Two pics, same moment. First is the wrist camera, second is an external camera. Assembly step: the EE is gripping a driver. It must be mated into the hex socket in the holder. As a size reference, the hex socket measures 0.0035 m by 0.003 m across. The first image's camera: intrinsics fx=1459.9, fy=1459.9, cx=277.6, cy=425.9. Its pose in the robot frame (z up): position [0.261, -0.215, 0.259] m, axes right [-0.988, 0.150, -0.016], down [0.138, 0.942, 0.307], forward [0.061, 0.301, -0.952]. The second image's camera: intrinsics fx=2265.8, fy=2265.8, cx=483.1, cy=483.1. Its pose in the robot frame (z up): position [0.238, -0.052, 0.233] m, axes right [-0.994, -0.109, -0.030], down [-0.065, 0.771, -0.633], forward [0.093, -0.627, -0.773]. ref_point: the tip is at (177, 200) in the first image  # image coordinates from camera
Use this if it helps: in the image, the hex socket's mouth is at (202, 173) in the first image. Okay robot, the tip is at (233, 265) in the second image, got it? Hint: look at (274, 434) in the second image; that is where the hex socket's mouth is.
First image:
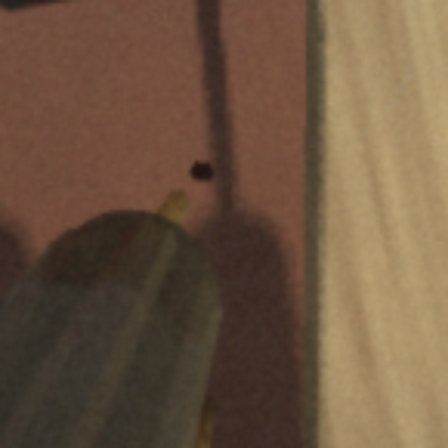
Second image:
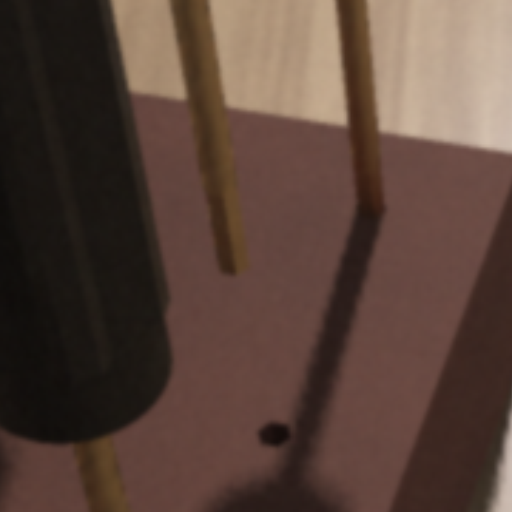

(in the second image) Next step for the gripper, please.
Move the driver 1.2 mm right and 0.5 mm closer to the camera. Then guide it straight in.
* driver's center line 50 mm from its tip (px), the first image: (128, 301)
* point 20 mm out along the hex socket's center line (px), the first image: (190, 197)
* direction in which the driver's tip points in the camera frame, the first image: [0.02, -0.31, 0.95]
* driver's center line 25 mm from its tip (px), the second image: (196, 45)
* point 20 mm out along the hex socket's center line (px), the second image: (251, 288)
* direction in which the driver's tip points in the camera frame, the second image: [0.03, 0.63, 0.78]
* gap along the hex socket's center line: 22.6 mm
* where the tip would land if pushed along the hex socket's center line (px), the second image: (260, 432)
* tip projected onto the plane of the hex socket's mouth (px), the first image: (191, 173)
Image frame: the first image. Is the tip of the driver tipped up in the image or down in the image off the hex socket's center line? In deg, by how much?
0°
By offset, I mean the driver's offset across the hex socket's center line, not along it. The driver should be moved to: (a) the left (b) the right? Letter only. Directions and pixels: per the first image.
b
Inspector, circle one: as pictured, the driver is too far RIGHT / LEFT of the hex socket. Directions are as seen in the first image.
Left
